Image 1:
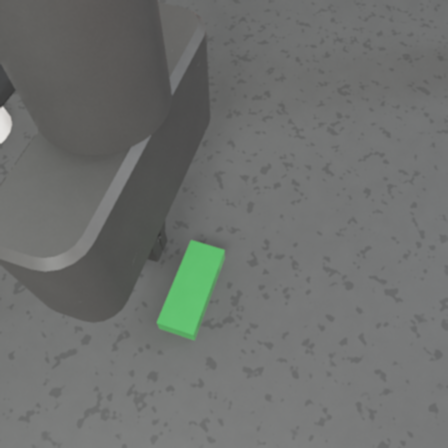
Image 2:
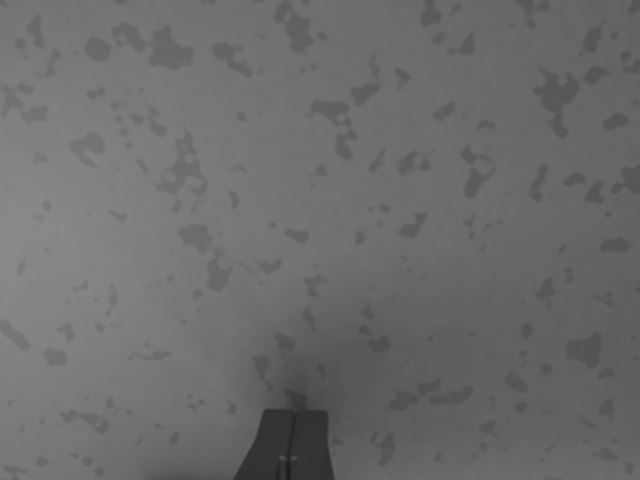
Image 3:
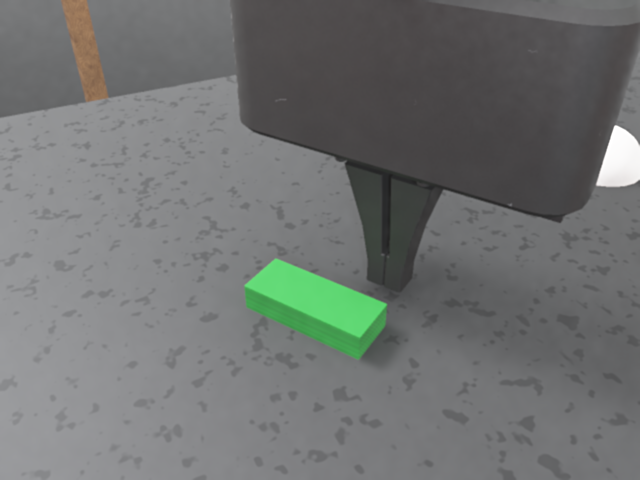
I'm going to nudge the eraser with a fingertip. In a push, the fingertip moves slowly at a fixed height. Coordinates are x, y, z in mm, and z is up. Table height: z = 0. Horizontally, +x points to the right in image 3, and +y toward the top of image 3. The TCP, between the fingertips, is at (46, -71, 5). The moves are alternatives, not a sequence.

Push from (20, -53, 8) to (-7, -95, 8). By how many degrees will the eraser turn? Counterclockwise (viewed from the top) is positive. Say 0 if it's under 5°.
51

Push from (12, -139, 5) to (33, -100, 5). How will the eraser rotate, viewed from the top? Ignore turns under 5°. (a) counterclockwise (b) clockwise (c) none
a

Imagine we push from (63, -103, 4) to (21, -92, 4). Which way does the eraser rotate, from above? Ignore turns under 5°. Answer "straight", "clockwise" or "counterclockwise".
straight
